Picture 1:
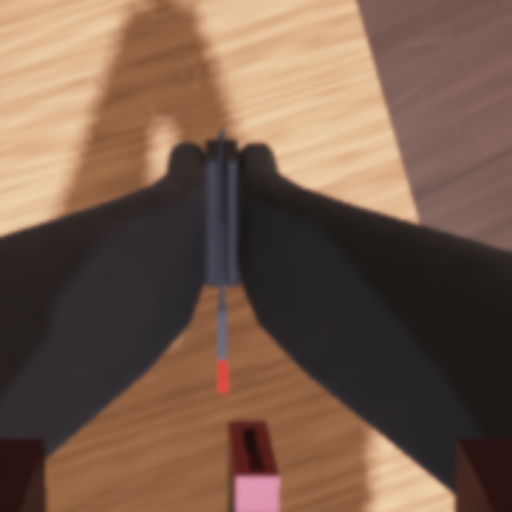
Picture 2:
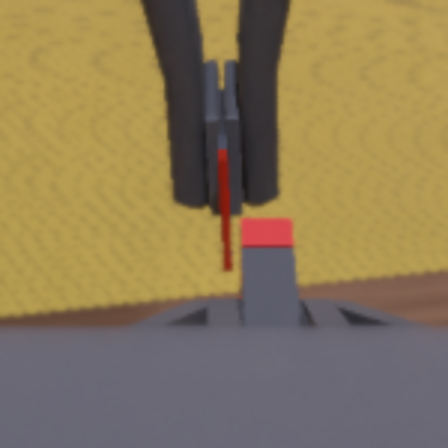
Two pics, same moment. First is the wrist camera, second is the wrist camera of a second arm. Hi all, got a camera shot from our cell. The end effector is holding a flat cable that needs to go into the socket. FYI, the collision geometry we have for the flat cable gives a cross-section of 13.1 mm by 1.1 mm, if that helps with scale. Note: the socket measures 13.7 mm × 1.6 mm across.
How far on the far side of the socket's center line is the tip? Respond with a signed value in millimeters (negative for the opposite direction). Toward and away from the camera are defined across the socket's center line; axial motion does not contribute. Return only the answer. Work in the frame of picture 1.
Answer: -3
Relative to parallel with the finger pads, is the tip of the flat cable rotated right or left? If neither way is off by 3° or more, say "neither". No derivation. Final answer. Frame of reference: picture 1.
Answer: neither
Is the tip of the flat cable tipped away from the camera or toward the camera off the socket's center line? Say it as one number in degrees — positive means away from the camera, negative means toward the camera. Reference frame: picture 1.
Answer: -13
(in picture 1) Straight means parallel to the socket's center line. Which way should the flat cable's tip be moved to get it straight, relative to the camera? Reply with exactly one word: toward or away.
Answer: away
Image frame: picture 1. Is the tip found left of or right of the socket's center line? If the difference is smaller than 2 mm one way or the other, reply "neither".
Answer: Left
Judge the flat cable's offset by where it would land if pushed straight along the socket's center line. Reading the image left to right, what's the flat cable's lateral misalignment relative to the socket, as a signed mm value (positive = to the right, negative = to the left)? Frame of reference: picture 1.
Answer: -4 mm
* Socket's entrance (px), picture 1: (252, 447)
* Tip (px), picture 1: (222, 384)
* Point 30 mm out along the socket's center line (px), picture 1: (254, 224)
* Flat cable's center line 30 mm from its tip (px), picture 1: (221, 146)
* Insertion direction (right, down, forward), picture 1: [0.00, 0.97, 0.25]
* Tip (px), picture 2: (225, 216)
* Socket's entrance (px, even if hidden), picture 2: (264, 286)
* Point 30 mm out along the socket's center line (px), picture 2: (256, 147)
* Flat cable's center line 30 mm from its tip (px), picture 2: (224, 139)
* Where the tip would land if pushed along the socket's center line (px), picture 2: (226, 266)
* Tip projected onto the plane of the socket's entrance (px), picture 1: (221, 456)
